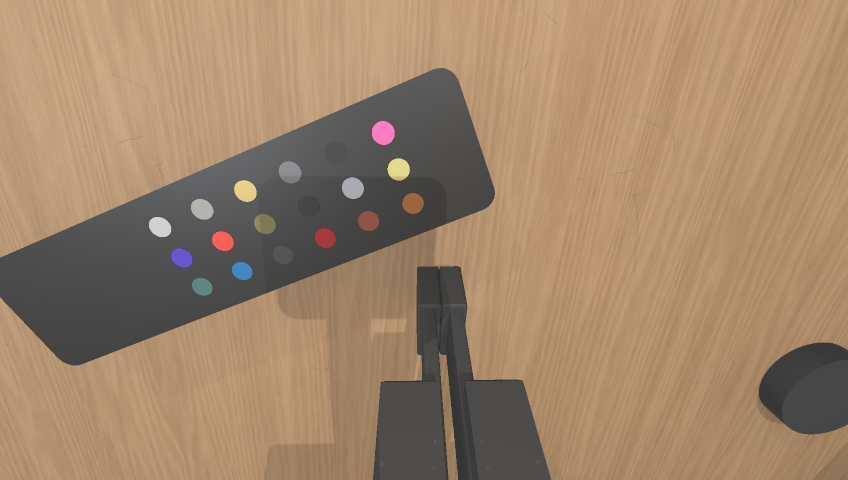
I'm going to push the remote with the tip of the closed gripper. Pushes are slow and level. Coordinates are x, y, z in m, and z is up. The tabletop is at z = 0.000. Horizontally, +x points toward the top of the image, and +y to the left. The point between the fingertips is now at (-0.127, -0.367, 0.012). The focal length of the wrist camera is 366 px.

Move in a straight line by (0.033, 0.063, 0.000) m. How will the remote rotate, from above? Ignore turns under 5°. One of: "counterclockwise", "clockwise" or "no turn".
counterclockwise

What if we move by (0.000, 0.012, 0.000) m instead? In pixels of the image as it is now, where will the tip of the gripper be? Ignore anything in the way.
(406, 291)

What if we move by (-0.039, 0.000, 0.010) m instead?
(437, 391)
